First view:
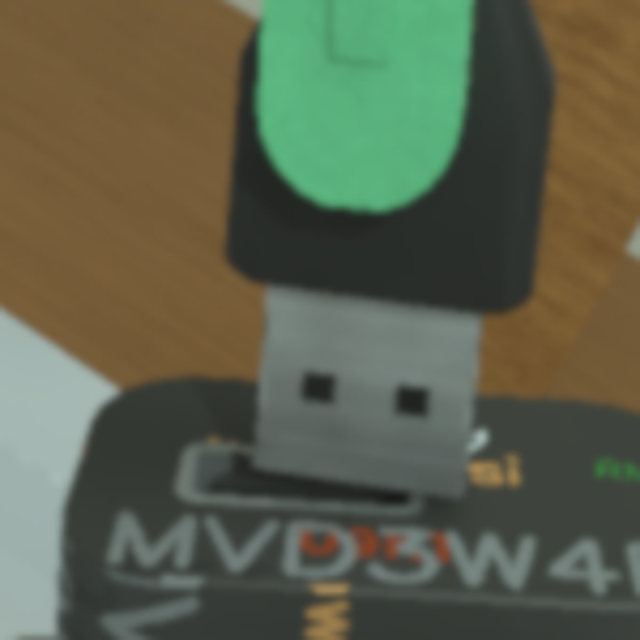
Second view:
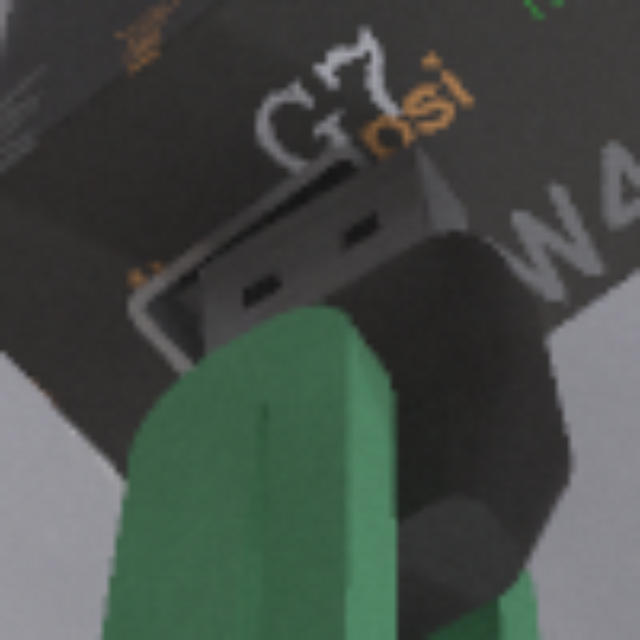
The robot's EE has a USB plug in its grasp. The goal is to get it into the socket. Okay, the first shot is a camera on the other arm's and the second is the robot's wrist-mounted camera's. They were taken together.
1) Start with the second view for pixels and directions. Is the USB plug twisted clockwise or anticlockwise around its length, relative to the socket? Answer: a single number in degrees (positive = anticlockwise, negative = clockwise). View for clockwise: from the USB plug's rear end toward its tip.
-6

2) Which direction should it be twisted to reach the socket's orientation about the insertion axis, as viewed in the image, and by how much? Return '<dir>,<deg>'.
counterclockwise,6

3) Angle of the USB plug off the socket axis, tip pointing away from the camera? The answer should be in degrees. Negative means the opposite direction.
-3

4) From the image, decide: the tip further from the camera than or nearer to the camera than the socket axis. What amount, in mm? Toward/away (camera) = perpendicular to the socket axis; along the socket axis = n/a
2 mm nearer

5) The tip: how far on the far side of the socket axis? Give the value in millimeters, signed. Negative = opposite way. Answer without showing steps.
-2

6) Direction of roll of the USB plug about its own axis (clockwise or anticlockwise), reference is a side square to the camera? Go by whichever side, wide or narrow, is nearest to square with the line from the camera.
anticlockwise

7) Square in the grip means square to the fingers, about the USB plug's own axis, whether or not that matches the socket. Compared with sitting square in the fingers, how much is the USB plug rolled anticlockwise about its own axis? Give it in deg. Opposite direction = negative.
0
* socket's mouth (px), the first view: (301, 478)
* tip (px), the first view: (361, 464)
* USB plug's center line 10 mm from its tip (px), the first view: (376, 303)
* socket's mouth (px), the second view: (275, 268)
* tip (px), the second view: (330, 237)
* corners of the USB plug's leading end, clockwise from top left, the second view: (196, 266), (414, 136), (465, 208), (249, 335)
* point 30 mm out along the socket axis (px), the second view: (258, 601)
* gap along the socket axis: 1 mm
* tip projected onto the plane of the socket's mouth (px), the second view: (330, 227)
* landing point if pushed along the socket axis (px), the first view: (360, 482)
